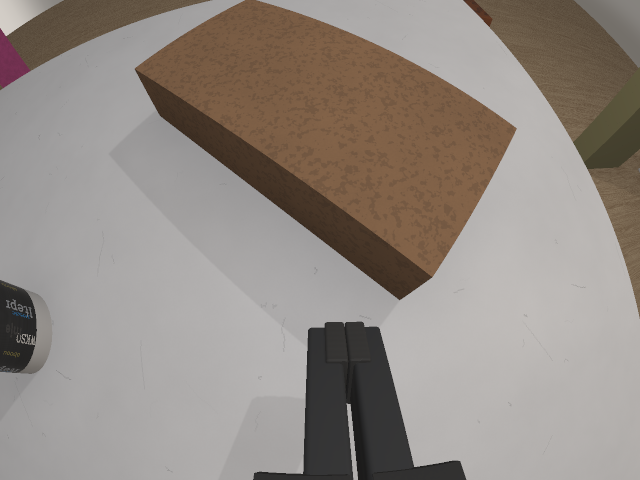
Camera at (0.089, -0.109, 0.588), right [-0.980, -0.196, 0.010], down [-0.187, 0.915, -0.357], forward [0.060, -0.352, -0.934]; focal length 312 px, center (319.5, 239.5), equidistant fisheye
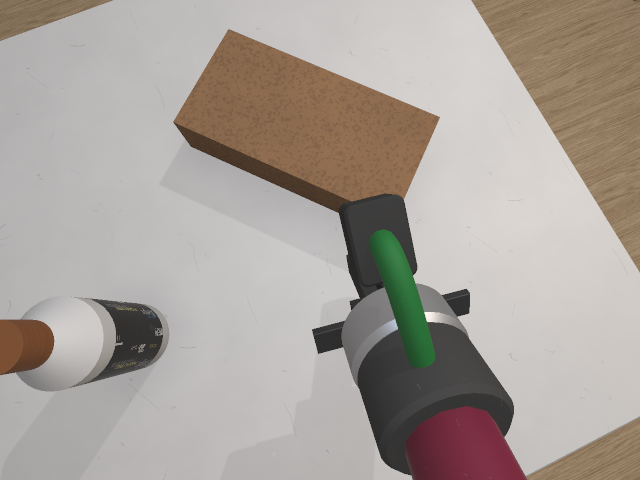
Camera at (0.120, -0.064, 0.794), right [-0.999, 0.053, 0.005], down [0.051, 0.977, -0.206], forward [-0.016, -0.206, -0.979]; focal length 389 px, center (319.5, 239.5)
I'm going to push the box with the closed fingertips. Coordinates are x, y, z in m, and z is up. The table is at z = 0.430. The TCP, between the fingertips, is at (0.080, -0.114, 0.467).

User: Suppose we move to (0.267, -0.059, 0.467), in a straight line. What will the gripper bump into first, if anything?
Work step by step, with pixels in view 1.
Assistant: Path of the gripper's tip: (342, 344) to (0, 336)
Height above the table: 0.037 m to 0.037 m
After 0.170 m, a finger hits the bottle at (7, 333).
Answer: The bottle
